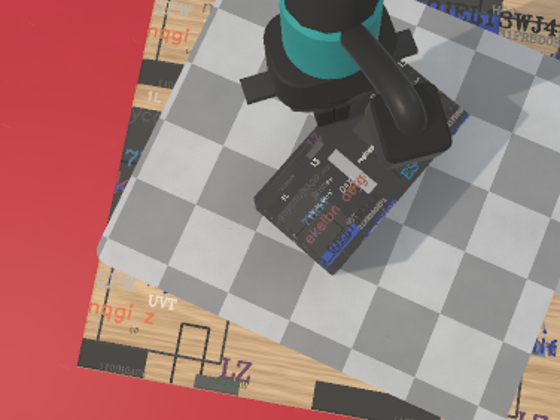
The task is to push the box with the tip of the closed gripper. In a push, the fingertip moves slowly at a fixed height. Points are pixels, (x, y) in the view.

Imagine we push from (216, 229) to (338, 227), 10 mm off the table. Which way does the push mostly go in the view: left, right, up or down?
right

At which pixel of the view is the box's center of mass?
(358, 164)

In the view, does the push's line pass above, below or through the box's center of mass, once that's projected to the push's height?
Below it

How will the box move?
It slides, and turns counterclockwise by about 25° (seen from above).
